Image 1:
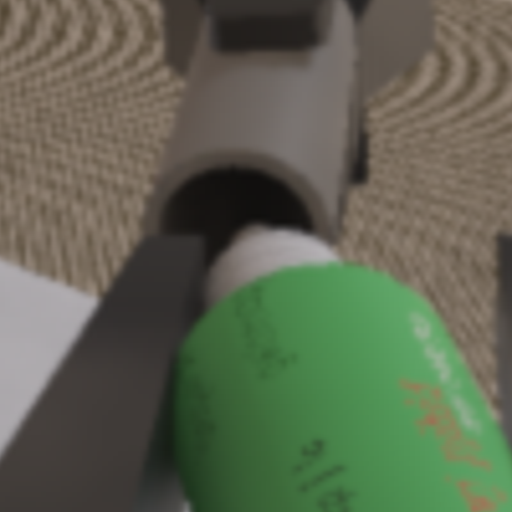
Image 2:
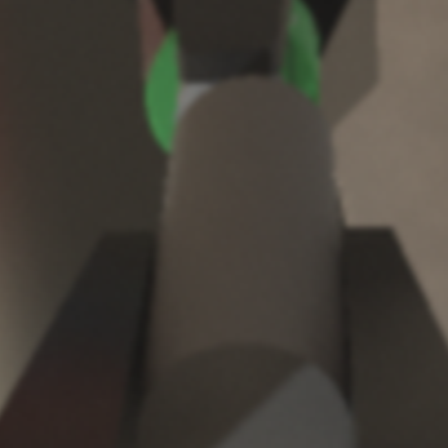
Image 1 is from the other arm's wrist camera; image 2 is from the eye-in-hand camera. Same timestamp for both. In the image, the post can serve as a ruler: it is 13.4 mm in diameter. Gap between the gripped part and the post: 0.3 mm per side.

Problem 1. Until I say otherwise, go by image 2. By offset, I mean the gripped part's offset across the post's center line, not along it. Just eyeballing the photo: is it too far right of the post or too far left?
It's too far right.
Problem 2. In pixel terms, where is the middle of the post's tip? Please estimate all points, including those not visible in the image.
(224, 137)
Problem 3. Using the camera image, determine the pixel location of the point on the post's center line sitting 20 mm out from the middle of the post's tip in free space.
(216, 173)
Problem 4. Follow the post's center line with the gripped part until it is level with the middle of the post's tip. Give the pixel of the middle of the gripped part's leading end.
(255, 133)
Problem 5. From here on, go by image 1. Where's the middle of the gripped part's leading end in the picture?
(235, 239)
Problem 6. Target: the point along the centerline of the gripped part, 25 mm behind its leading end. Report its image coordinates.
(258, 136)
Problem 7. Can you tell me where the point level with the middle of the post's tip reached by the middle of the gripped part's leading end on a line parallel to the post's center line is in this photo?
(253, 286)
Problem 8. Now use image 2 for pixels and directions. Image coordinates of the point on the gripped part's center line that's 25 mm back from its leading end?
(249, 261)
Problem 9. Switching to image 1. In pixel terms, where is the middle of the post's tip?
(255, 248)
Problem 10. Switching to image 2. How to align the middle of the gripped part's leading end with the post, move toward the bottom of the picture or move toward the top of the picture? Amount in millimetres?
0 mm
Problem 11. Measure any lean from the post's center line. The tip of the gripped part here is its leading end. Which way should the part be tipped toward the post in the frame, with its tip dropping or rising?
dropping
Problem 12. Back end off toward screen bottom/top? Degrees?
Toward screen bottom, 14°
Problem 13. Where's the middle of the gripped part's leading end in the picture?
(252, 150)
